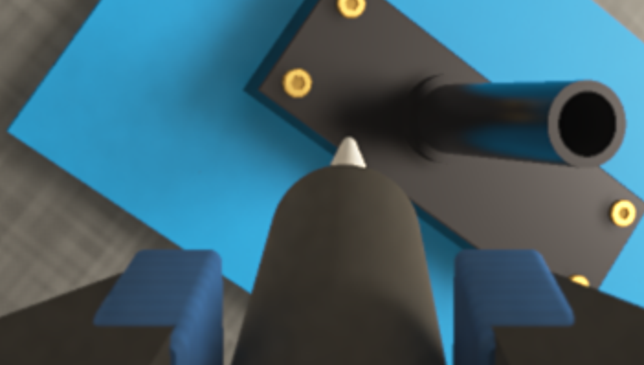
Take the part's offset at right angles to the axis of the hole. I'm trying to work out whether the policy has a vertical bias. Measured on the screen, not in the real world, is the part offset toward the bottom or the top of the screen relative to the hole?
Bottom
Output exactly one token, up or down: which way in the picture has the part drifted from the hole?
down
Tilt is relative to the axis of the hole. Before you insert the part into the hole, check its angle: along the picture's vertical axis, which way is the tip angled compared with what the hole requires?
Up
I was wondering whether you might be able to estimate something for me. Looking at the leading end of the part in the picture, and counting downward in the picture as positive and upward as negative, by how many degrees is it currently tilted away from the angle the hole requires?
-9.4°
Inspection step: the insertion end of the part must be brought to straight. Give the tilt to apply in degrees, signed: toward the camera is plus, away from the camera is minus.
18.5°
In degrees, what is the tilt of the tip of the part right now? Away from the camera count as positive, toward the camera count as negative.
+18.5°
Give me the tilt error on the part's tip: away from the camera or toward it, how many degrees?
Away from the camera, 18.5°
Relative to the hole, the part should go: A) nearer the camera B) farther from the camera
B
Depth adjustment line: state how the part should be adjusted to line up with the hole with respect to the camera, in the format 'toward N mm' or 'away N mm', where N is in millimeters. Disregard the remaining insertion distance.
away 40 mm
